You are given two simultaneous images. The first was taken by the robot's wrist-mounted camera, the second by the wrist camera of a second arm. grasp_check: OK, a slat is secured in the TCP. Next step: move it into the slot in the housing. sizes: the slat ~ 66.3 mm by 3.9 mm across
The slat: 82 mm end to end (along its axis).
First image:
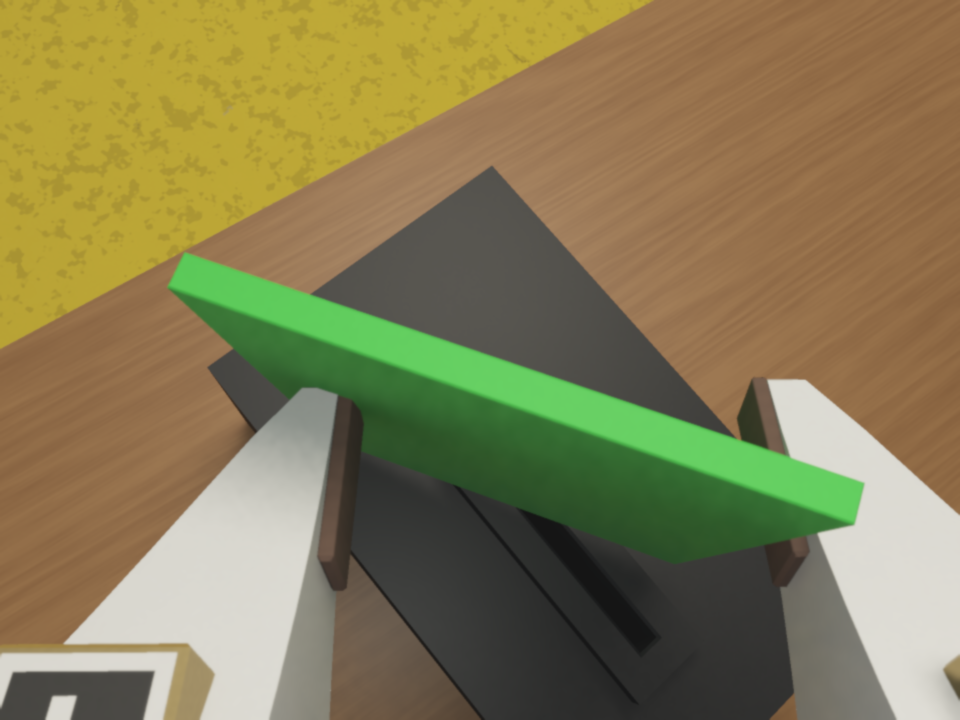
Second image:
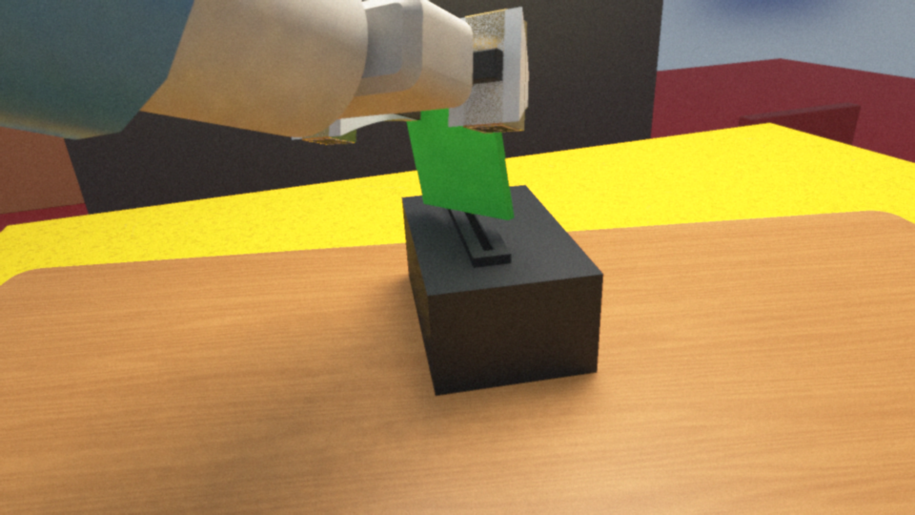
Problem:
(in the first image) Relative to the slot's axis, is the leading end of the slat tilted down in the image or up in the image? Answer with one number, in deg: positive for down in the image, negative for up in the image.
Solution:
0
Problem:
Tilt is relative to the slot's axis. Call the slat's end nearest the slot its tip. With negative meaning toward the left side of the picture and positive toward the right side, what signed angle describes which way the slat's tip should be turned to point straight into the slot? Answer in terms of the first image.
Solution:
-8°
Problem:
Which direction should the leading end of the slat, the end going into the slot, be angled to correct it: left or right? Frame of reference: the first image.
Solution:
left
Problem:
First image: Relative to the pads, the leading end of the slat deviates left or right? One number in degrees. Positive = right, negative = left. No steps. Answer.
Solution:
0
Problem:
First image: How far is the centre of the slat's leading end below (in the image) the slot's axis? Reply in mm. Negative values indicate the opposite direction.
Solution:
-1.8
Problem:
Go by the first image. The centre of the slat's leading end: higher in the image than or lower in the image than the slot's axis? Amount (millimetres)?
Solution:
higher, 1.8 mm
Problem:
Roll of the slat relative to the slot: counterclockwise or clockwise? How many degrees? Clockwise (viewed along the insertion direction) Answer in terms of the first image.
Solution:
counterclockwise, 30 degrees
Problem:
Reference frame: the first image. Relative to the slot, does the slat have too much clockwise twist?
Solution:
No.
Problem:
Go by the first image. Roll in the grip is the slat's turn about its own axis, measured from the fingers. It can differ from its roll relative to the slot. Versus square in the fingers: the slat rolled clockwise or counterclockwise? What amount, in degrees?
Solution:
clockwise, 20 degrees
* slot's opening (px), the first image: [532, 505]
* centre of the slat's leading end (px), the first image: [503, 491]
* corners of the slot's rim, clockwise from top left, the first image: [412, 379], [429, 366], [657, 637], [641, 653]
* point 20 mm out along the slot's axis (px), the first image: [552, 491]
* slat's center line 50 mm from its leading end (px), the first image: [502, 443]
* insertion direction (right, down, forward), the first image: [-0.12, 0.28, 0.95]
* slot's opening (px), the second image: [474, 222]
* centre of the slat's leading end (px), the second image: [465, 210]
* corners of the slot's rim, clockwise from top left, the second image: [458, 200], [466, 199], [493, 249], [484, 250]
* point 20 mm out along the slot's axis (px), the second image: [473, 183]
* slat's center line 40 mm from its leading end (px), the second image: [450, 130]
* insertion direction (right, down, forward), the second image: [0.05, 0.90, 0.43]
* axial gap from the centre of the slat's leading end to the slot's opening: 4.7 mm
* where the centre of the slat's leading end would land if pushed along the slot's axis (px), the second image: [465, 219]
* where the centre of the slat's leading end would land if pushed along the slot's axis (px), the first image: [500, 494]
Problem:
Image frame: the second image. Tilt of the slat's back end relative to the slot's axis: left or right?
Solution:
left
